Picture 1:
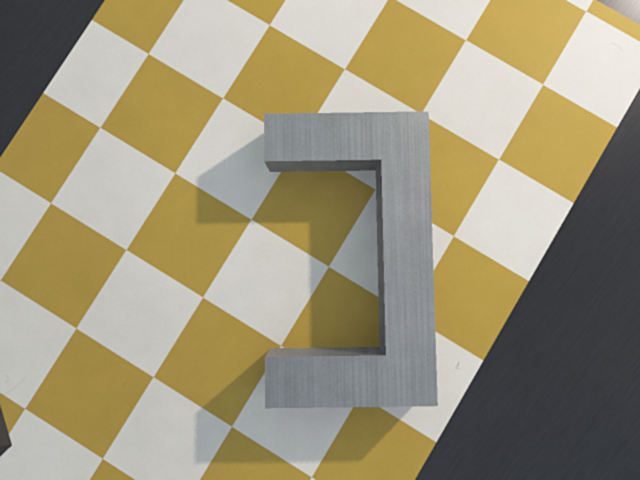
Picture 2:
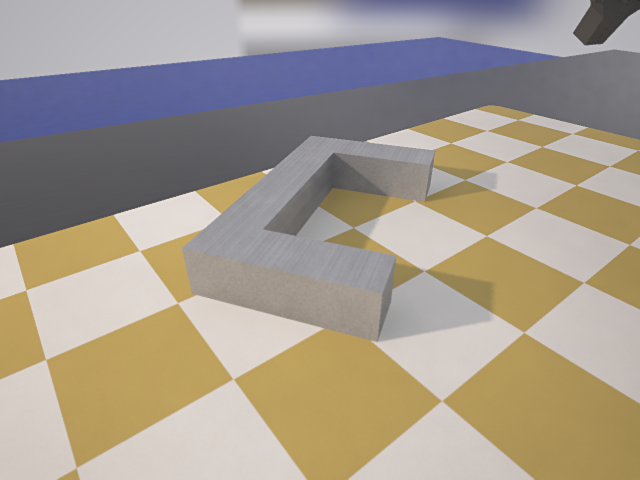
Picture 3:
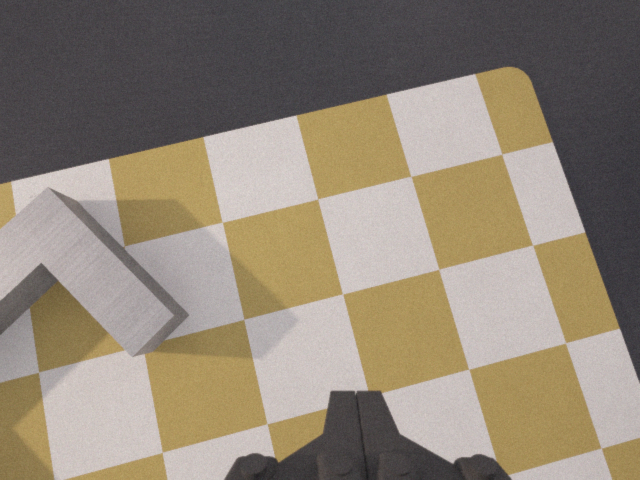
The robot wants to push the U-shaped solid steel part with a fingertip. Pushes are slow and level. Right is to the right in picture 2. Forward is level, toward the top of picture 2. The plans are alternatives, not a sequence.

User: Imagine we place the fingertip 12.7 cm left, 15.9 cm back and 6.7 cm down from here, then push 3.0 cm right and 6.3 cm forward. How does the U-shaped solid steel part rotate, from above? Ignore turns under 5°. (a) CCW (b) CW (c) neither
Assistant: a

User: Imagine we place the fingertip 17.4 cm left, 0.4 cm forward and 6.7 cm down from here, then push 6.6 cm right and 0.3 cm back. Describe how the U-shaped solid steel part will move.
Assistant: It slides, and turns clockwise by about 25° (seen from above).

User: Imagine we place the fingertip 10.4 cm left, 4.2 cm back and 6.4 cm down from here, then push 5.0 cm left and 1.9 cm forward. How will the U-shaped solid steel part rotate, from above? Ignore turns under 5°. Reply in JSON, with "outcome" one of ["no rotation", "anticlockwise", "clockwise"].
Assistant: {"outcome": "anticlockwise"}

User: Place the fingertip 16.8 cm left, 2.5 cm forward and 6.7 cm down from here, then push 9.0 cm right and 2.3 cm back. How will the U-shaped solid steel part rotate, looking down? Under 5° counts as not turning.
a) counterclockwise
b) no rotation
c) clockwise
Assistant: c

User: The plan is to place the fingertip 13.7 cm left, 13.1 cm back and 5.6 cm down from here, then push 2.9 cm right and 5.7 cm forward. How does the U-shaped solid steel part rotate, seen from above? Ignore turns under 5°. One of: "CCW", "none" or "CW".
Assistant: CCW

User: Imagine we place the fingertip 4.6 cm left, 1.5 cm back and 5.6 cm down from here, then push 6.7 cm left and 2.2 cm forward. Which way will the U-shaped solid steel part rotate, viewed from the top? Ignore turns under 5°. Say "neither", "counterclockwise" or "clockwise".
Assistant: counterclockwise

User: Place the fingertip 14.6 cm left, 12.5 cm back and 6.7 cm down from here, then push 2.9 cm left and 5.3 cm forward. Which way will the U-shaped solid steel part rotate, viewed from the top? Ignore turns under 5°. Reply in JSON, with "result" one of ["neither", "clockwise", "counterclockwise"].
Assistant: {"result": "clockwise"}

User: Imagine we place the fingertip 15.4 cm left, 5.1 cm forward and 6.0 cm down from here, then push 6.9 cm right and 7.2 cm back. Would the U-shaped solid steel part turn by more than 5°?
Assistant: Yes

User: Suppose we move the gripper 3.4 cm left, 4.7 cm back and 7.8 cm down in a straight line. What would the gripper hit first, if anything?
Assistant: The table

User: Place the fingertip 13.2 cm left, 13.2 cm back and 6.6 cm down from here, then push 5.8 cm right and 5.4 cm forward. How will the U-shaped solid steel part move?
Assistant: It slides, and turns counterclockwise by about 35° (seen from above).

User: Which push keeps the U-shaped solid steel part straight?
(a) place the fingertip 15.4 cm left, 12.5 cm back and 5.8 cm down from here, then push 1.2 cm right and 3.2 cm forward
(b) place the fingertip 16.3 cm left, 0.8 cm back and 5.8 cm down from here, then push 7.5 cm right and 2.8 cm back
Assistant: (a)
